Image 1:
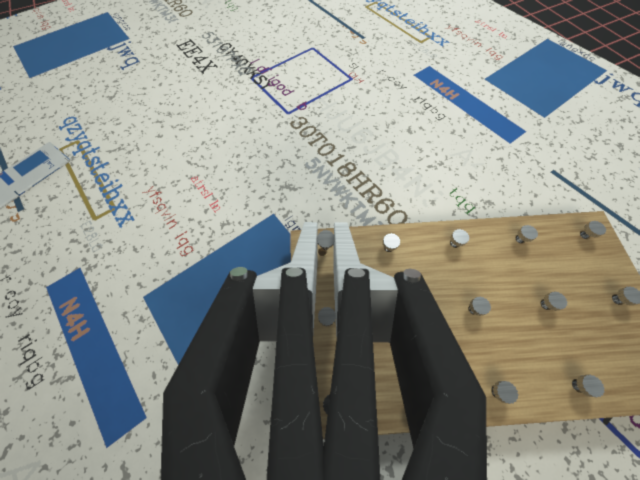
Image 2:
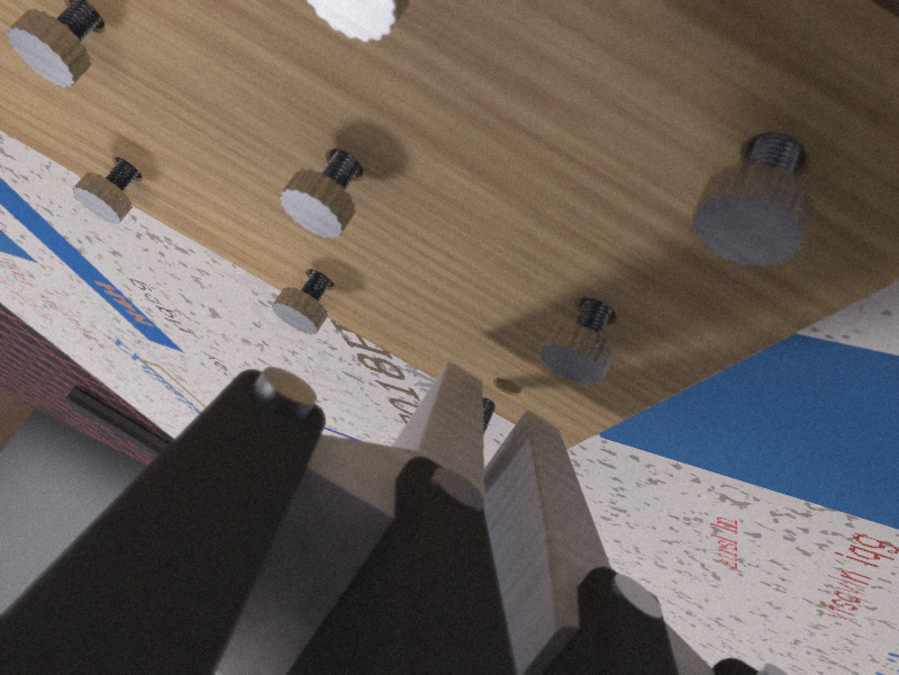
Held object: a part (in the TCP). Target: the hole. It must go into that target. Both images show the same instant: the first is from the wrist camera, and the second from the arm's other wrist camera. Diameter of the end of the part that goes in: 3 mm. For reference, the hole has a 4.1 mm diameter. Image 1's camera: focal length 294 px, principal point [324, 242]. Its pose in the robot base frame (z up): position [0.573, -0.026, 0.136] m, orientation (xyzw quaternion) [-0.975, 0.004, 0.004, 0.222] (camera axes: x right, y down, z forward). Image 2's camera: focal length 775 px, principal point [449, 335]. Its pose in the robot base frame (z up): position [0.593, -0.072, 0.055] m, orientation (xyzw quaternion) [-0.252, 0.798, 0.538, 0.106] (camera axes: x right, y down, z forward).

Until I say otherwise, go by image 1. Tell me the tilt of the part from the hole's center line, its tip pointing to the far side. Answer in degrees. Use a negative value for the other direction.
13.3
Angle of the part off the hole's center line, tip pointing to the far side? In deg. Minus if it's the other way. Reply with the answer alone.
13.3
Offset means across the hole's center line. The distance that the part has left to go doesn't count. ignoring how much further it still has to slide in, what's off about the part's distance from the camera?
it's too far
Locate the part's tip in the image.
[325, 247]
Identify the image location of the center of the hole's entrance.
[322, 251]
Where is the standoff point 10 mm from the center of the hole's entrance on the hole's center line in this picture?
[321, 242]
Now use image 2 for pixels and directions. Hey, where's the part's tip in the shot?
[486, 403]
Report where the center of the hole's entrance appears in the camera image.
[508, 387]
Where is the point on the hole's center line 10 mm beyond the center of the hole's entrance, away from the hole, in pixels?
[478, 448]
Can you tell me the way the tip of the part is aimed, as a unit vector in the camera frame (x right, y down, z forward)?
[0.37, -0.71, 0.60]
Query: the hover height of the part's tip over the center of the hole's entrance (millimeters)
3.5 mm
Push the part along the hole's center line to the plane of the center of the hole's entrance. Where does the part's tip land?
[496, 382]
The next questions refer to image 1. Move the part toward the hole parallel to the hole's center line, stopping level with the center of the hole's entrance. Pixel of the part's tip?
[325, 250]
